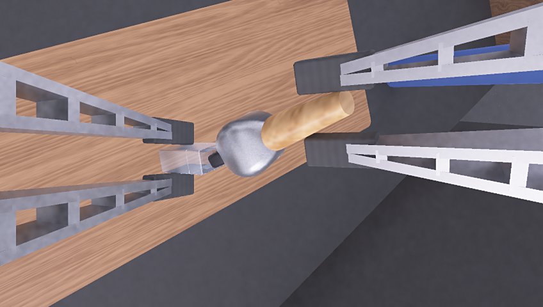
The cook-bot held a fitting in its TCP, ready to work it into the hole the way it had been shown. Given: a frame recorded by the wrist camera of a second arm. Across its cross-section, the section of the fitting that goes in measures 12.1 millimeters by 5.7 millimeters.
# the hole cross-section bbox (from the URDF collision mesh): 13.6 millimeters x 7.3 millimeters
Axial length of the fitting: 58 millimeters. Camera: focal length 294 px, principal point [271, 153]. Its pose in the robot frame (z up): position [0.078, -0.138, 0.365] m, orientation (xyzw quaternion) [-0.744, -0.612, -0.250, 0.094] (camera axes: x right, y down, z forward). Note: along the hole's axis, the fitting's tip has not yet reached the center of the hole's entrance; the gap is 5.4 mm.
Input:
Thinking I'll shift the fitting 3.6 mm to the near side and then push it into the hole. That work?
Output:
No. That move goes the wrong way. Swing the fitting's tail end 19° toward the bottom of the picture and 7° to the far side, pivoting on its tip. Twist it 8° clockwise, as seen from its tail end. Move the fitting 3.6 mm to the far side. Then slide it straight in.
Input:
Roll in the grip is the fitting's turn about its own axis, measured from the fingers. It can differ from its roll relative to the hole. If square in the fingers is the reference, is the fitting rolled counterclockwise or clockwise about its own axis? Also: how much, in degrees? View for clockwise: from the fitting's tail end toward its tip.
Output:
0°
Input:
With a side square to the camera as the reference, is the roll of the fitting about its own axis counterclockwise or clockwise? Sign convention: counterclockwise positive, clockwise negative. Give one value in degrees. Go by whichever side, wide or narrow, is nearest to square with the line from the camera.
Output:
7
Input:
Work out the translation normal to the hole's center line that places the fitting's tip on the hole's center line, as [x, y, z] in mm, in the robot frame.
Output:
[1.3, 2.8, -1.8]
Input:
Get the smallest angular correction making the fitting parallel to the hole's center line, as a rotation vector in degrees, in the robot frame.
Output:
[0, 17, -11]
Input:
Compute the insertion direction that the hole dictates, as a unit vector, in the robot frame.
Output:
[0.00, -0.54, -0.84]
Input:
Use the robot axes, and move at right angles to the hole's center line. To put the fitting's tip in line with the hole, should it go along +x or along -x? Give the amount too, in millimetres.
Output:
+x, 1.3 mm
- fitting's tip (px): [218, 157]
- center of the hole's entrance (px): [213, 158]
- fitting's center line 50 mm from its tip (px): [323, 111]
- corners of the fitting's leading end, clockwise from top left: [206, 157], [222, 147], [228, 158], [213, 168]
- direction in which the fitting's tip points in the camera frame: [-0.78, 0.31, 0.54]
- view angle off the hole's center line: 50°
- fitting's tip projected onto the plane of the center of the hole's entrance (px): [208, 157]
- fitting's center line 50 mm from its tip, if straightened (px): [335, 160]
